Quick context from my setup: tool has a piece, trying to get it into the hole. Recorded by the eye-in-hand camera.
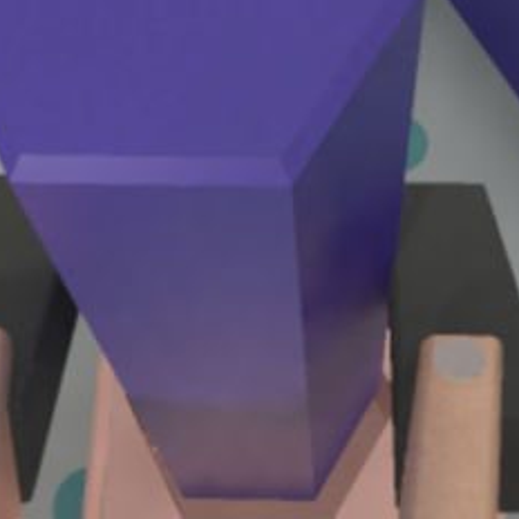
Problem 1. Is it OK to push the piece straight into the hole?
Yes. It's lined up and straight, so guide it straight in.
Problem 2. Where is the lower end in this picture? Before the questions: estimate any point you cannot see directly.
(254, 385)
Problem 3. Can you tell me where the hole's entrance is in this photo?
(262, 398)
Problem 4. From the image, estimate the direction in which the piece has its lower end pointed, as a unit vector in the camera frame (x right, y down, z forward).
[0.01, 0.52, 0.86]
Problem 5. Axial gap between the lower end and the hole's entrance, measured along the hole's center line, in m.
Unclear when looking along the axis: about 0.0000 to 0.0100 m. A look from the side would settle it.
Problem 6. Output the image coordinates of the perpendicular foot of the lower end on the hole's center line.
(261, 391)
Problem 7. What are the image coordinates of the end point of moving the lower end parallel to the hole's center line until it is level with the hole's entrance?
(256, 392)
